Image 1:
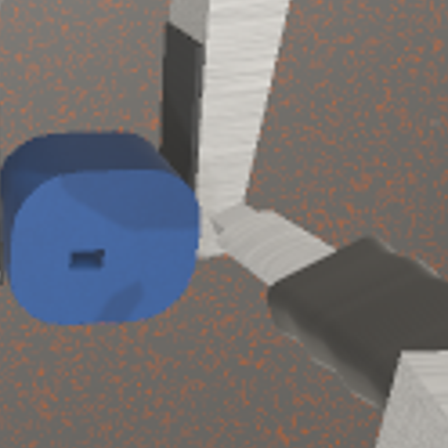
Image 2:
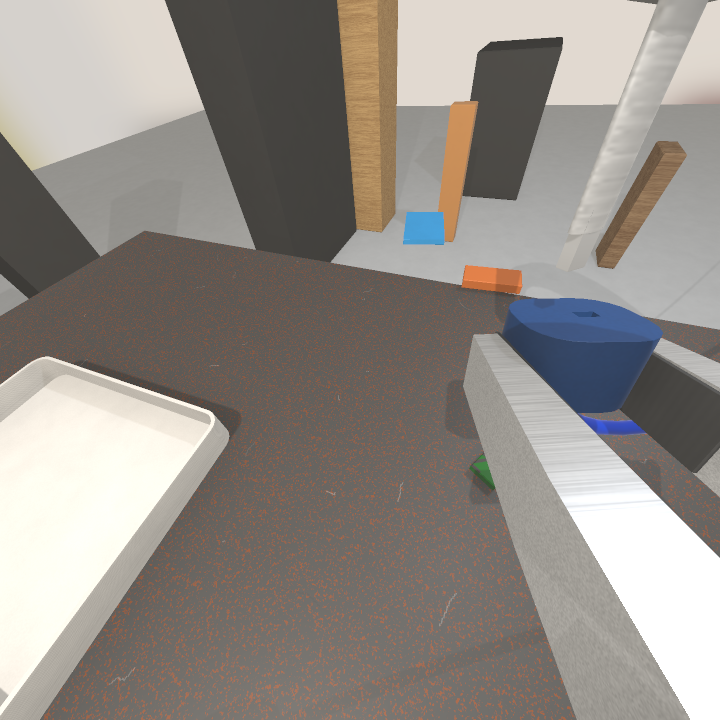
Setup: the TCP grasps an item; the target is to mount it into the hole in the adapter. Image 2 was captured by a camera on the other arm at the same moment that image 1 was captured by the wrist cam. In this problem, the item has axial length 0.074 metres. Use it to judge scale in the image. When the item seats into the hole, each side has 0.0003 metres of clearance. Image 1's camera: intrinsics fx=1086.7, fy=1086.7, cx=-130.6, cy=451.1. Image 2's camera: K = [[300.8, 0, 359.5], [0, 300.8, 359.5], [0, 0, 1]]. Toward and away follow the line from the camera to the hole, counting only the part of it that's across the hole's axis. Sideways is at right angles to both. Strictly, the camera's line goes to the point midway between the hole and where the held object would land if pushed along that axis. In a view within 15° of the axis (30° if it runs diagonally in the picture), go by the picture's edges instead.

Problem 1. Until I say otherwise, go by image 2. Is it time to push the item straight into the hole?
No. Tilt the item's rear end 4° left and 6° away from the camera, pivoting on its tip. Roll it 26° clockwise, as seen from its rear end. Move the item 4.8 mm right and 15.4 mm away from the camera. Then push it straight in.

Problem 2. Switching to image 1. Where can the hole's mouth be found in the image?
(86, 259)

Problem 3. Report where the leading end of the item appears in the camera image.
(227, 217)

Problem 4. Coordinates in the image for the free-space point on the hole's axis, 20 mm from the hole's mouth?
(125, 329)

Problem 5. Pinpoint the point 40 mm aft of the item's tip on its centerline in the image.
(396, 332)

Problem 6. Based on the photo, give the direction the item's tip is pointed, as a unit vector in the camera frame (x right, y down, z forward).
[-0.05, -0.43, 0.90]

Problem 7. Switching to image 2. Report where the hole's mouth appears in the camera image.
(586, 314)

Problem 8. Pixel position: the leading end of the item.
(569, 267)

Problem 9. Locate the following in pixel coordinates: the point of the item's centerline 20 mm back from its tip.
(643, 95)

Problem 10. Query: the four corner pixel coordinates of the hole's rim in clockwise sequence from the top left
(571, 311), (593, 311), (601, 316), (578, 316)

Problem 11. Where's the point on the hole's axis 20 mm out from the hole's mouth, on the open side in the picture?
(630, 203)

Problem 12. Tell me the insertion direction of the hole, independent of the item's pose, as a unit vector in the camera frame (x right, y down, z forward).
[0.02, 0.85, 0.53]

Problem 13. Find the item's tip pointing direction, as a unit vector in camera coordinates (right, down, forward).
[0.03, 0.77, 0.63]

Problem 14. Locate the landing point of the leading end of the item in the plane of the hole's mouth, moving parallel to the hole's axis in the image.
(546, 337)

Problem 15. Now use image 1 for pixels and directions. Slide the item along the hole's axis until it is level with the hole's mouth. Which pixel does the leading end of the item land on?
(195, 181)

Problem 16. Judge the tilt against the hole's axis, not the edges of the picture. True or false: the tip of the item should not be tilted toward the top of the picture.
False
